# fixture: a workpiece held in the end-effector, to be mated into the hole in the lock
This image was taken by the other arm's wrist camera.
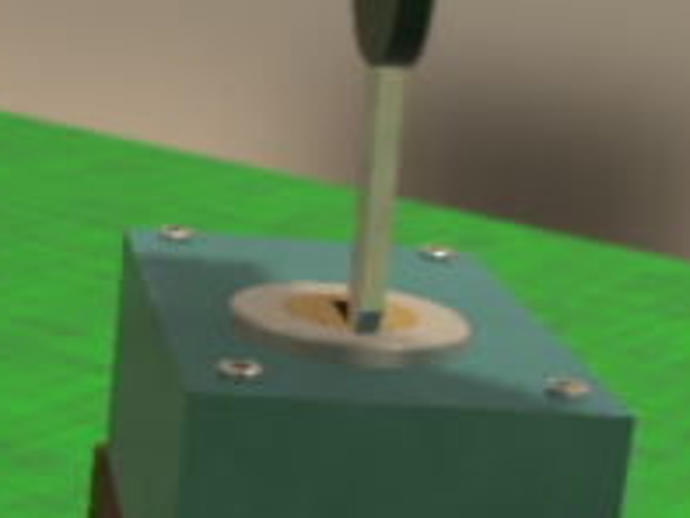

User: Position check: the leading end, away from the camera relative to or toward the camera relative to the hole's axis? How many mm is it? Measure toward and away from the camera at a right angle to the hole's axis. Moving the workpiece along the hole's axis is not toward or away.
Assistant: 13.3 mm toward

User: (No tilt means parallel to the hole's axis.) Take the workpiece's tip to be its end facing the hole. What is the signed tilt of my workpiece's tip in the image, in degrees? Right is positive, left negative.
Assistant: 2°

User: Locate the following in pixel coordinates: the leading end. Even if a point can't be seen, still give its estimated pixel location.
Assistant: [362, 330]

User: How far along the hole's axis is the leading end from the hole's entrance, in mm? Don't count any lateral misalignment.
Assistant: 1.5 mm

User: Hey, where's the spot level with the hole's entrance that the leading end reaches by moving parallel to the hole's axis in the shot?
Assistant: [361, 345]
